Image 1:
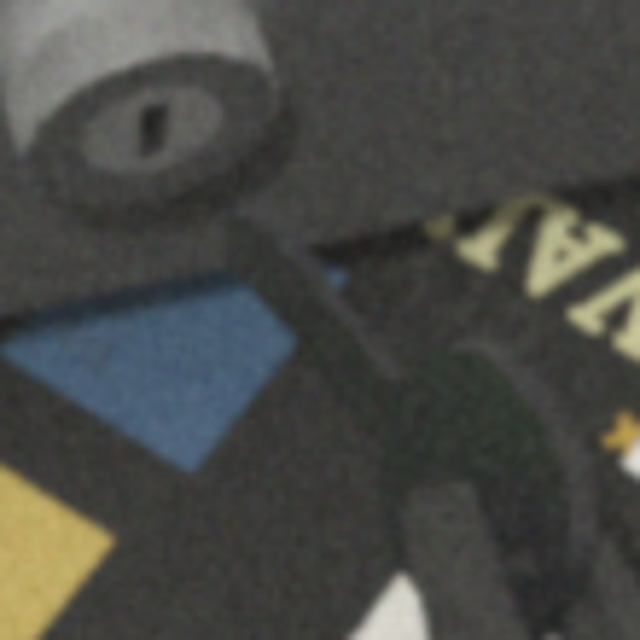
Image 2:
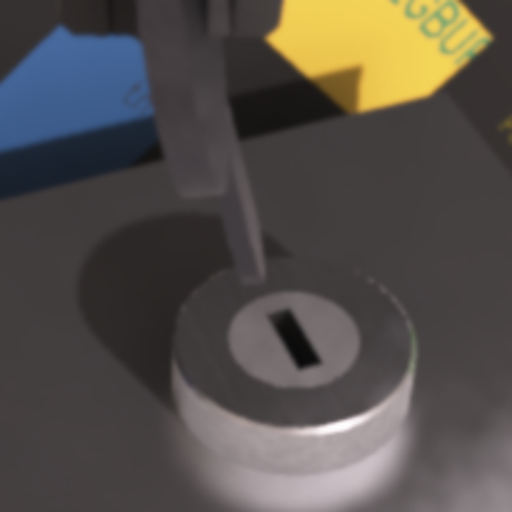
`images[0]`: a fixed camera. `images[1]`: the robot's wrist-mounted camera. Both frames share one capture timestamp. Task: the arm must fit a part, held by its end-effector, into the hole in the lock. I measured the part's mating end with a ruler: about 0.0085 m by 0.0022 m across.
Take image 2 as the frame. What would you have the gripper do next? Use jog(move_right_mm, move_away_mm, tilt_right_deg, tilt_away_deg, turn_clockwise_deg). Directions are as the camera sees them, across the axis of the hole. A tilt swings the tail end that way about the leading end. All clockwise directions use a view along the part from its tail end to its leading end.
jog(4.6, 2.3, 8, 18, -21)
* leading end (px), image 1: (234, 214)
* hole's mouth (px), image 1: (153, 130)
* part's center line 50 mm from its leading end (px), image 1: (518, 535)
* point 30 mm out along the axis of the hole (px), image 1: (235, 379)
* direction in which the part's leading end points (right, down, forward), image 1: [-0.55, -0.52, 0.65]
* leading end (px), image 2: (254, 273)
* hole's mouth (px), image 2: (293, 338)
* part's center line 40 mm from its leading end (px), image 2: (192, 50)
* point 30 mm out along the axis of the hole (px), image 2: (308, 126)
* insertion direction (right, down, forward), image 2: [0.01, 0.70, 0.72]
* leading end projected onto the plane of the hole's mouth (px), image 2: (250, 351)
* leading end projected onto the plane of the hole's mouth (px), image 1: (202, 119)
